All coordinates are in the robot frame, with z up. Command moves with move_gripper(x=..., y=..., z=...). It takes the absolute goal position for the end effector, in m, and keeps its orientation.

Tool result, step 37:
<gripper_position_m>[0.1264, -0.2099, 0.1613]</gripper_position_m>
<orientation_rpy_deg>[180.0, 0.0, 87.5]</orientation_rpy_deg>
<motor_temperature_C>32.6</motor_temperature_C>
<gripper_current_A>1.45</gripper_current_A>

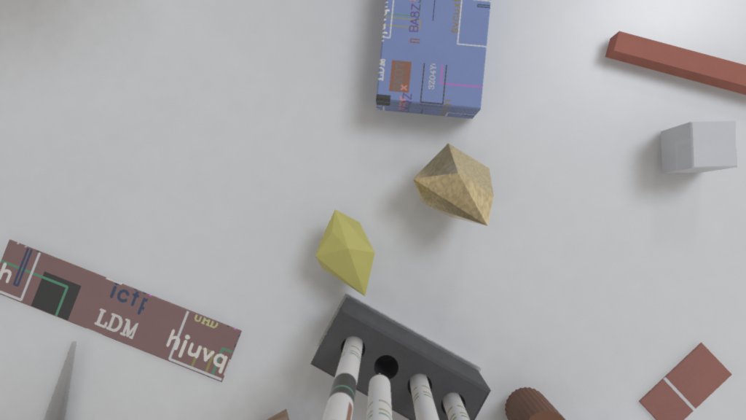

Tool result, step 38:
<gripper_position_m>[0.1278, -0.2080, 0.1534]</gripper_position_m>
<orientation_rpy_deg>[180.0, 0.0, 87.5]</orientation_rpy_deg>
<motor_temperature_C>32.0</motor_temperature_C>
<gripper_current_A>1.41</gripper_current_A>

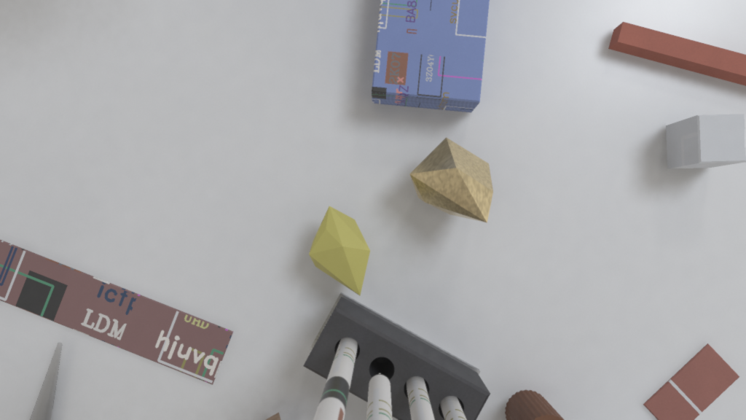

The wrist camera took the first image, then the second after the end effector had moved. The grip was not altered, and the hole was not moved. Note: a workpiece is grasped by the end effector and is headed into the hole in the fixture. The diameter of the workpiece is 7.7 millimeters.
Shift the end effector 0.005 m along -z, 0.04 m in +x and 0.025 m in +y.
move_gripper(x=0.1678, y=-0.1830, z=0.1484)
